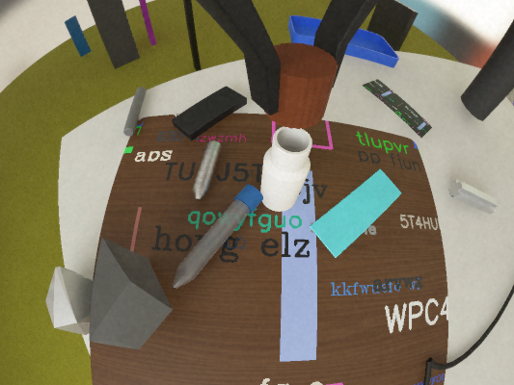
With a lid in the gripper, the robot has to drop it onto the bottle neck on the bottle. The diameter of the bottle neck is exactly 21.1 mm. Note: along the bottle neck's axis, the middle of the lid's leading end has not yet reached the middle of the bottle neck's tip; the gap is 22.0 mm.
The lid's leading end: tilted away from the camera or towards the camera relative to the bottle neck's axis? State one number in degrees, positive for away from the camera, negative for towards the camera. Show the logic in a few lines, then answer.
If it were straight, the lid would be seen about 50° from end-on
It's seen about 48° from end-on
Its tail end leans 50 - 48 = 2° towards the camera, so its leading end points away from the camera
Answer: +2
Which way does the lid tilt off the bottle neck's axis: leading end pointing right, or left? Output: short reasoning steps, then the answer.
Leading end at (294, 107)
20 mm back along its center line: (299, 71)
If it were straight, that would be at (302, 71)
The difference has a component of 3.1 px left
At about 2.61 px/mm, that's 3.1 / 2.61 = 1.2 mm
Its tail end leans asin(1.2 / 20) = 3° that way, so its leading end points right
Answer: Right
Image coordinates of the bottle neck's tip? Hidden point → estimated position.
(293, 139)
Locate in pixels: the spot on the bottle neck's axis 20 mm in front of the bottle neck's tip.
(300, 112)
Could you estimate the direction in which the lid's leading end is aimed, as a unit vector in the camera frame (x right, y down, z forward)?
[0.00, 0.29, 0.96]
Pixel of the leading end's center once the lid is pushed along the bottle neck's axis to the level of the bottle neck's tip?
(287, 137)
